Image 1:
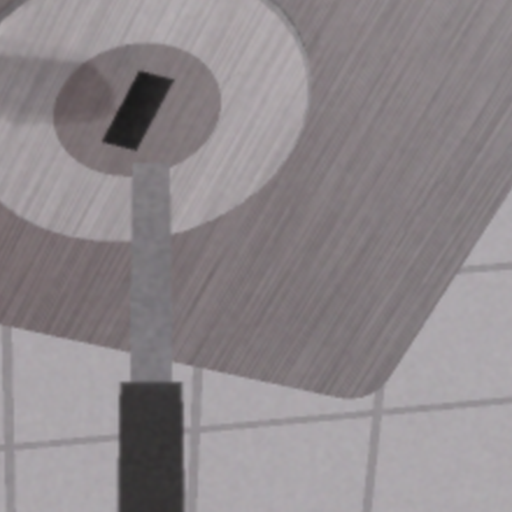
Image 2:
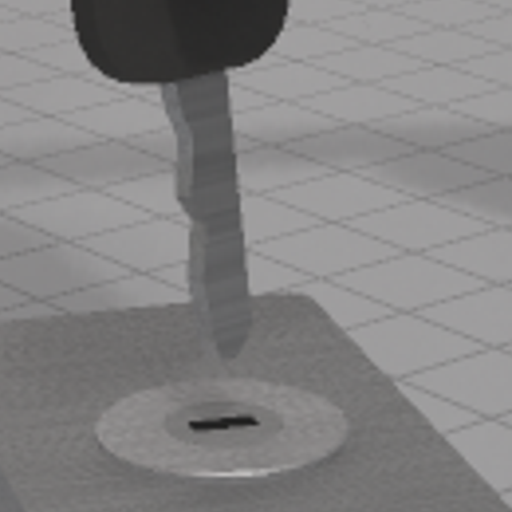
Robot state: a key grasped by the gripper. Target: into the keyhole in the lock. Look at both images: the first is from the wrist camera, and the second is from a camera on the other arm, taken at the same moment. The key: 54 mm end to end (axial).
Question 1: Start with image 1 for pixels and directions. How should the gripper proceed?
Swing the key's tail end 8° right, pivoting on its tip. Turn it 24° clockwise, as seen from its tail end. Then slide it straight in.
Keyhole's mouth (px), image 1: (137, 110)
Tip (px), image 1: (151, 173)
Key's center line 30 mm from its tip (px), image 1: (151, 487)
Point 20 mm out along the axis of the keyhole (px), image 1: (177, 291)
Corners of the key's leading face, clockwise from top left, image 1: (132, 162), (169, 162), (169, 184), (132, 184)
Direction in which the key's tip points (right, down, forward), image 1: [0.00, -0.55, 0.83]
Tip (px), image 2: (222, 357)
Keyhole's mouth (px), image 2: (223, 423)
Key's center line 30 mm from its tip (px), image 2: (190, 63)
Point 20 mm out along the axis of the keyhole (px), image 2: (220, 240)
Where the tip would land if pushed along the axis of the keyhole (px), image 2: (223, 423)
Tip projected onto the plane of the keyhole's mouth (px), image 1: (137, 110)
